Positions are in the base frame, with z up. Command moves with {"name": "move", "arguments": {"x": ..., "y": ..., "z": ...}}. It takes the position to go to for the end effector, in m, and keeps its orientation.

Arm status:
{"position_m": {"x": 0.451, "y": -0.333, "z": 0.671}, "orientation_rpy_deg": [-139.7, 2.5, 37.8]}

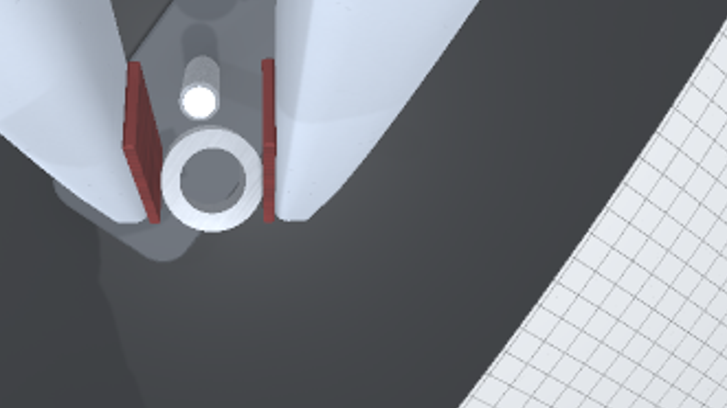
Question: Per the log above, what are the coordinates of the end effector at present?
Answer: {"x": 0.451, "y": -0.333, "z": 0.671}
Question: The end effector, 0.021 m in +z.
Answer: {"name": "move", "arguments": {"x": 0.451, "y": -0.333, "z": 0.692}}
